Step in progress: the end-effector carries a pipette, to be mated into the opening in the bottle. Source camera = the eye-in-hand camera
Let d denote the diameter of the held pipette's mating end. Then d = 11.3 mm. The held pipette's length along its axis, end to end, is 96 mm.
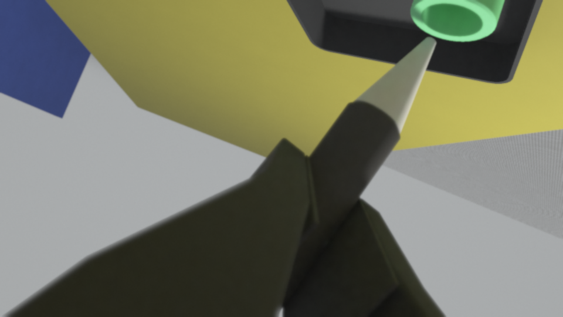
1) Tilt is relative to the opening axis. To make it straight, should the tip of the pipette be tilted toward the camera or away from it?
The tip should be tilted 7° toward the camera.
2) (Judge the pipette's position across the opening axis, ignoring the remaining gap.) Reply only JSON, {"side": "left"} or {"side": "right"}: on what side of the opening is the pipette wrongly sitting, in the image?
{"side": "left"}
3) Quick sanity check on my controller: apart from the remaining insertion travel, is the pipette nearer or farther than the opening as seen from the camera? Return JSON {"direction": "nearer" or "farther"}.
{"direction": "farther"}
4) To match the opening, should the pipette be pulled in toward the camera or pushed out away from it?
Pulled in
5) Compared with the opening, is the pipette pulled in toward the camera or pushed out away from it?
Pushed out
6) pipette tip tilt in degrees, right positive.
15
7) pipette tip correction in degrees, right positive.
-15
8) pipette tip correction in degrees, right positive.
-15
